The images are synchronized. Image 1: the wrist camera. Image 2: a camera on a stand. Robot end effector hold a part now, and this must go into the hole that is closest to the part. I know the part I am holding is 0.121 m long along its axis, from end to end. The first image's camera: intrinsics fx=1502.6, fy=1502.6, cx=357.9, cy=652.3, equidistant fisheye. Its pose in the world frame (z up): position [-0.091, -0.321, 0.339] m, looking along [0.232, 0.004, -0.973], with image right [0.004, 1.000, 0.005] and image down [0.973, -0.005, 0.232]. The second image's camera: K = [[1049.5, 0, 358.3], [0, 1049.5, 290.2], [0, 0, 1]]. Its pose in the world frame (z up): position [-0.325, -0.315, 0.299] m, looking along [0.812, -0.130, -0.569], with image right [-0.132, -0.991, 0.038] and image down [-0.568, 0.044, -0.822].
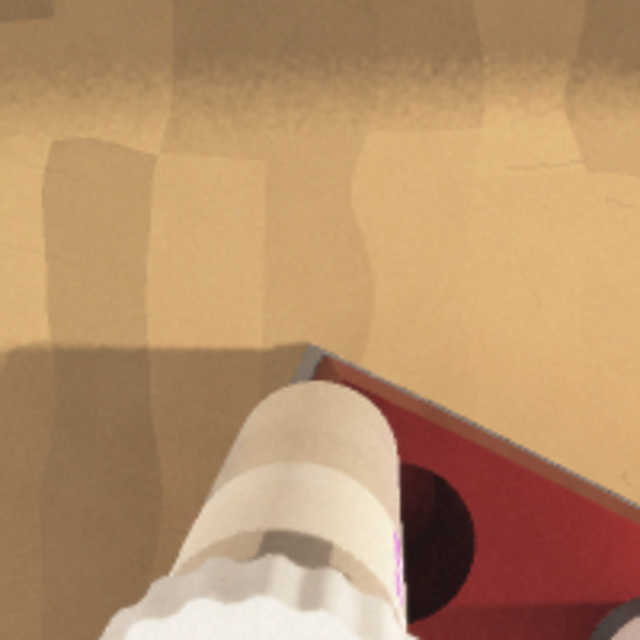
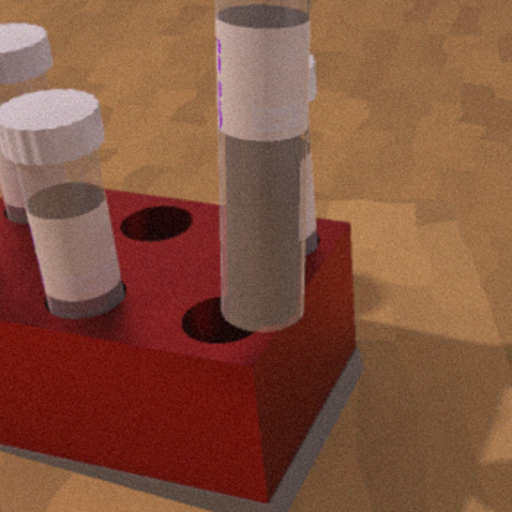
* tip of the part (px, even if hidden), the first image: (316,460)
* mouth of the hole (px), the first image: (392,544)
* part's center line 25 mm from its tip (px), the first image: (308,497)
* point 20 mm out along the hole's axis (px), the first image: (405,570)
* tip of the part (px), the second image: (262,312)
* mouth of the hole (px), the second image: (223,319)
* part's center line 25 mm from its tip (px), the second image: (262,238)
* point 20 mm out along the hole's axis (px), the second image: (216,265)
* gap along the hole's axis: 0.011 m
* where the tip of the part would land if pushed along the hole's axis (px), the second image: (265,343)
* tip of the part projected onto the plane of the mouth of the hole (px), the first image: (313,450)
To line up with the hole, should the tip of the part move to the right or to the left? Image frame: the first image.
right
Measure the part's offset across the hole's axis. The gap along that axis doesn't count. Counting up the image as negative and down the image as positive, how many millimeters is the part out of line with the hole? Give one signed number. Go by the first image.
-15 mm
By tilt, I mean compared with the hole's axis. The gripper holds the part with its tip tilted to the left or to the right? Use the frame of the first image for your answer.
The tip is tilted to the right.
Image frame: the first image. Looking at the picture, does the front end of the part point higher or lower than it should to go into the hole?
higher
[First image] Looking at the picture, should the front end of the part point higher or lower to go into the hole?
lower
